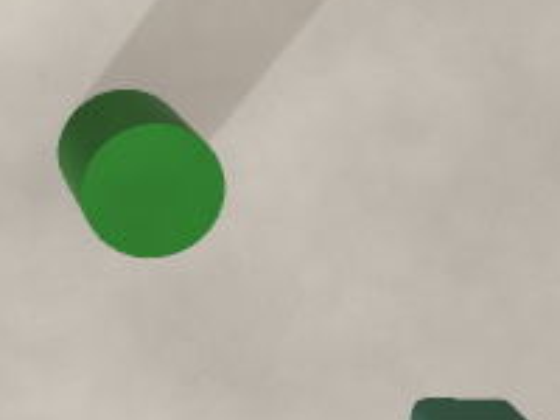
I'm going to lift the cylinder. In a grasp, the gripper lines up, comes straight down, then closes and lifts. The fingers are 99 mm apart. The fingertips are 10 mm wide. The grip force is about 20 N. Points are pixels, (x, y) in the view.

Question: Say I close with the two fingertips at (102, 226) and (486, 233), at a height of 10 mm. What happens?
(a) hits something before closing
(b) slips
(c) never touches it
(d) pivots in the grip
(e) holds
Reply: a
